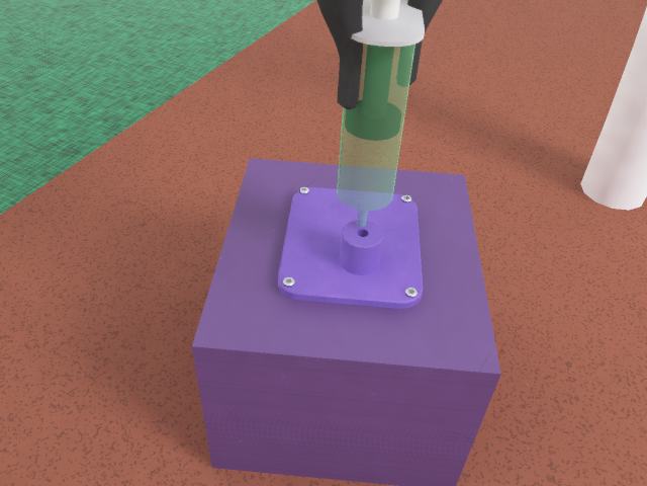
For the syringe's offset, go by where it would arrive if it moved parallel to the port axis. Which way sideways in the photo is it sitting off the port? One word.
left
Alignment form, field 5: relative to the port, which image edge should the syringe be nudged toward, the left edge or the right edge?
Right edge
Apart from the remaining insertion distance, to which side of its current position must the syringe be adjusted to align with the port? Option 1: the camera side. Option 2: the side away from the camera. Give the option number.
1
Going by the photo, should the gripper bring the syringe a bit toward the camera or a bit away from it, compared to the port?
A bit toward the camera, 3.5 mm.
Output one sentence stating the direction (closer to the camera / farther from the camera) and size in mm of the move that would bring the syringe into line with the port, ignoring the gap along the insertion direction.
Move it 3.5 mm closer to the camera.
